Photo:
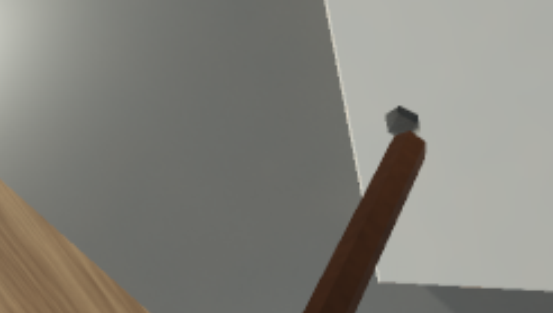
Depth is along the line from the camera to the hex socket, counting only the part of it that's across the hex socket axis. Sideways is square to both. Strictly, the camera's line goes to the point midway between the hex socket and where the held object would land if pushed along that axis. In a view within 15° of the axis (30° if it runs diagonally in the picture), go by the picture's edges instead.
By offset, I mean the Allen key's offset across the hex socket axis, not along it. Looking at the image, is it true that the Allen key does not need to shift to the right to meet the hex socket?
Yes
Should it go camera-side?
No.
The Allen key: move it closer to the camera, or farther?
Farther
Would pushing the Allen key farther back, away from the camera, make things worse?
No
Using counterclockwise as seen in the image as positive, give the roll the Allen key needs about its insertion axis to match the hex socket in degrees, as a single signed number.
11
